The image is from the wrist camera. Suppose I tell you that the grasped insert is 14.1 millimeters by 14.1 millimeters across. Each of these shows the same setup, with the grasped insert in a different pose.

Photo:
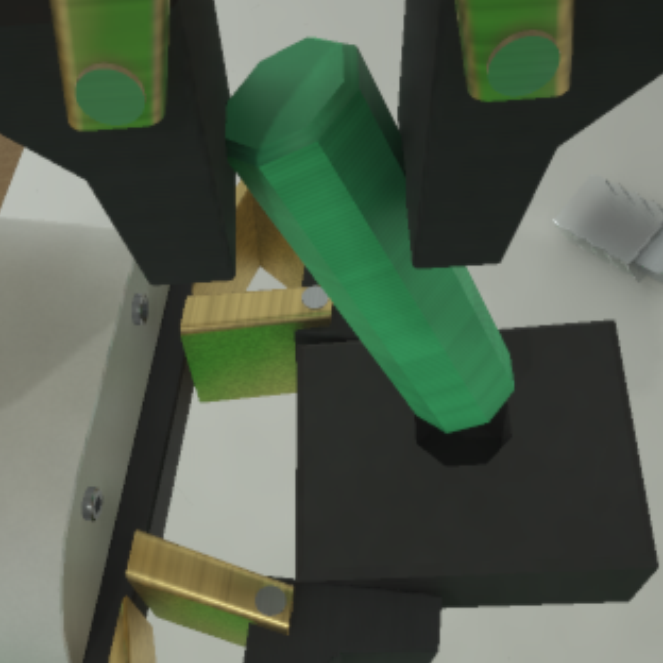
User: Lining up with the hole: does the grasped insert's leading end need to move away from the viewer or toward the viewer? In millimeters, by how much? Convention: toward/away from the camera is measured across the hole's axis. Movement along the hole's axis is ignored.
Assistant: away, 0.1 mm
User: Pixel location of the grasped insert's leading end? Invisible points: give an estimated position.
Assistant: (464, 388)
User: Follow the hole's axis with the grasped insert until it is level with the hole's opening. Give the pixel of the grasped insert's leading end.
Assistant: (462, 423)
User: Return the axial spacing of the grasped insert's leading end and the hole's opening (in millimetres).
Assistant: 10.7 mm

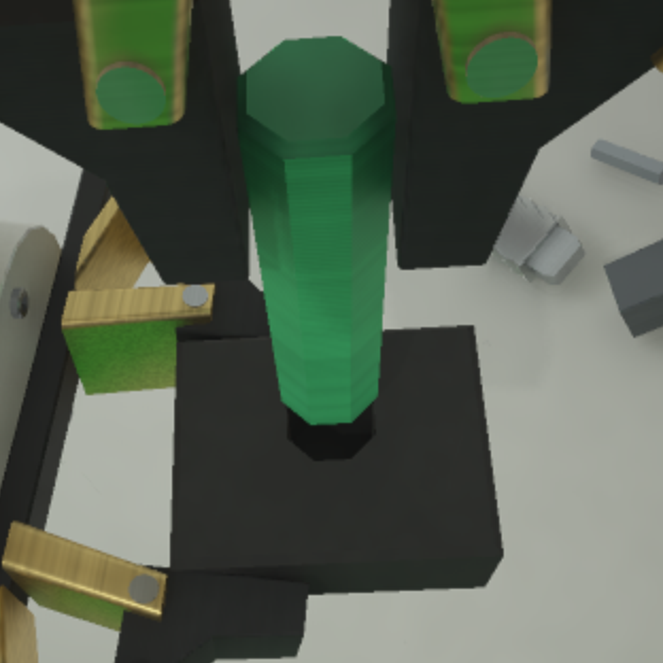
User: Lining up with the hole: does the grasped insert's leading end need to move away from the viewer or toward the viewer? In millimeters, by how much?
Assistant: 0.0 mm
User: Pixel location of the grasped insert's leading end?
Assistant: (328, 384)
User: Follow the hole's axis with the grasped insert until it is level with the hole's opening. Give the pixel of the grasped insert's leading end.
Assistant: (330, 419)
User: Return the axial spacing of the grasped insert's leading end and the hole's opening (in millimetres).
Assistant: 11.7 mm

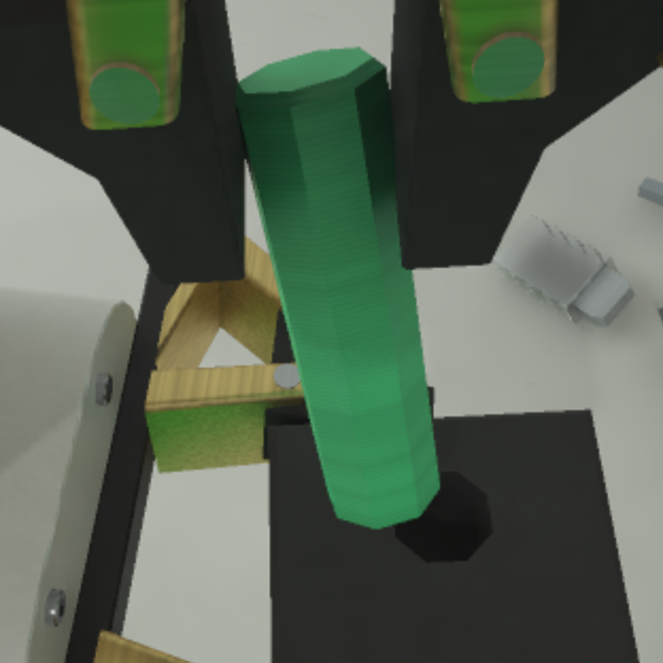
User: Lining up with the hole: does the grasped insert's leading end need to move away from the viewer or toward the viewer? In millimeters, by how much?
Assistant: away, 3.9 mm
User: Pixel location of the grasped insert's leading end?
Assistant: (383, 495)
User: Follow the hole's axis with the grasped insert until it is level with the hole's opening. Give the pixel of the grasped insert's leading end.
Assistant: (380, 528)
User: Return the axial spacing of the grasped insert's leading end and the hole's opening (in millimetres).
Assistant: 13.1 mm
